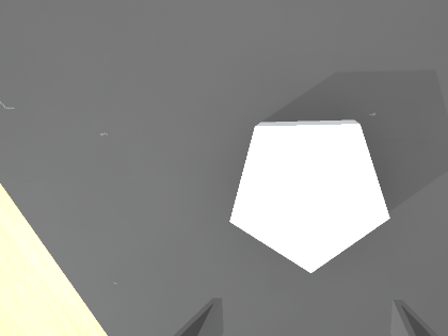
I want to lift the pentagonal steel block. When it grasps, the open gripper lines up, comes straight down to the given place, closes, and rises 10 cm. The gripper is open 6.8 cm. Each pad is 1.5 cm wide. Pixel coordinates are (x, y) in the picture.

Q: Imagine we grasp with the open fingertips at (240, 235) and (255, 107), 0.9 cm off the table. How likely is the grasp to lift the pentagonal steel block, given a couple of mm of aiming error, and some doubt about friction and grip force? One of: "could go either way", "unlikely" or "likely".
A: could go either way
